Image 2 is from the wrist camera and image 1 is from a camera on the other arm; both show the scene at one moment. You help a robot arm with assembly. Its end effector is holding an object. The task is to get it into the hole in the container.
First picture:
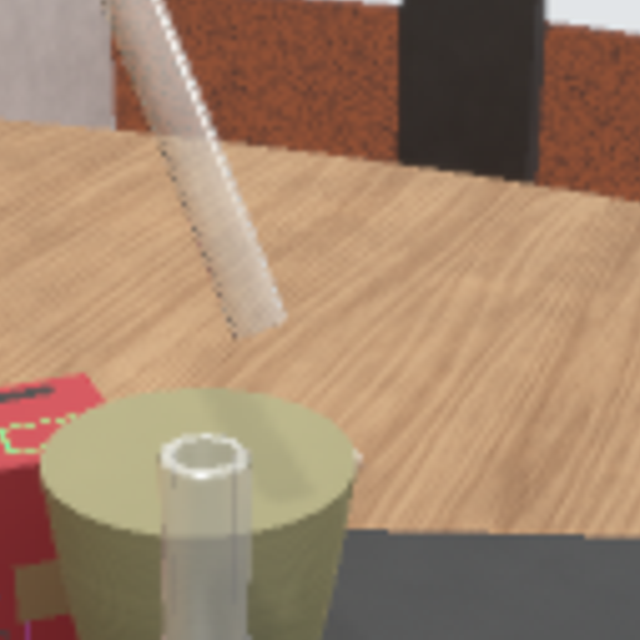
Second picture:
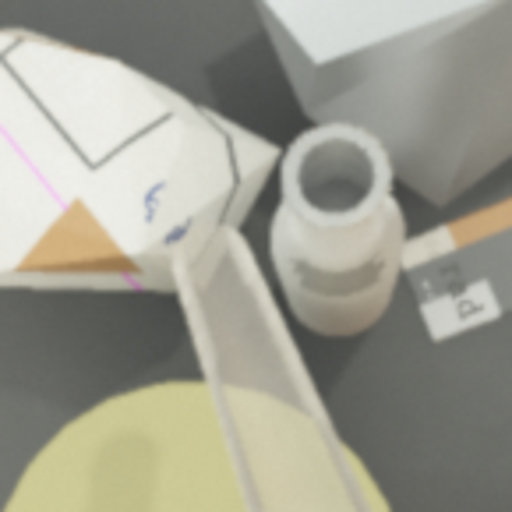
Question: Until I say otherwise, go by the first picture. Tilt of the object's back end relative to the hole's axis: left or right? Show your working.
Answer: Bottom at [260, 329]
50 mm back along its center line: [148, 42]
If it were straight, that would be at [259, 25]
The difference has a component of 113.0 px left
At about 6.45 px/mm, that's 113.0 / 6.45 = 17.5 mm
Its back end leans asin(17.5 / 50) = 20° that way, so its bottom points right
=> Left

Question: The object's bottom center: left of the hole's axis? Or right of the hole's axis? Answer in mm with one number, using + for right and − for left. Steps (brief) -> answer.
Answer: Bottom at [260, 329], hole at [204, 453]
Gap along the axis ≈ 13.7 mm
Pushed straight in, it lands at [260, 405]
Its miss has a component of 56.3 px right
Scale that way ≈ 6.21 px/mm
Offset = 56.3 / 6.21 = 9.1 mm
=> 9.1

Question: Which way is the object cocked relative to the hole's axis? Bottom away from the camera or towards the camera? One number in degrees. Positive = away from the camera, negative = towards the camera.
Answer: -20

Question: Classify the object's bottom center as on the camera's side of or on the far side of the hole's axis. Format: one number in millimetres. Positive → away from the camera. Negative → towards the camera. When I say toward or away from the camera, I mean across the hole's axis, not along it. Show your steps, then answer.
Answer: Bottom at [260, 329], hole at [204, 453]
Gap along the axis ≈ 13.7 mm
Pushed straight in, it lands at [260, 405]
Its miss has a component of 48.8 px away from the camera
Scale that way ≈ 2.8 px/mm
Offset = 48.8 / 2.8 = 17.4 mm
=> 17.4
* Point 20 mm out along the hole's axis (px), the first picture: [202, 335]
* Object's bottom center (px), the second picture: [210, 260]
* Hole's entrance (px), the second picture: [336, 176]
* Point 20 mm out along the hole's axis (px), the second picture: [335, 145]
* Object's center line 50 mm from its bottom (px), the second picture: [275, 427]
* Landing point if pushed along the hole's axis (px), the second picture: [219, 273]

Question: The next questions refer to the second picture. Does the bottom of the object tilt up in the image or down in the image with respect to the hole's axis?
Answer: Up

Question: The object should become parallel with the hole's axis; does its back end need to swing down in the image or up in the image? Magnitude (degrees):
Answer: Up, 25 degrees
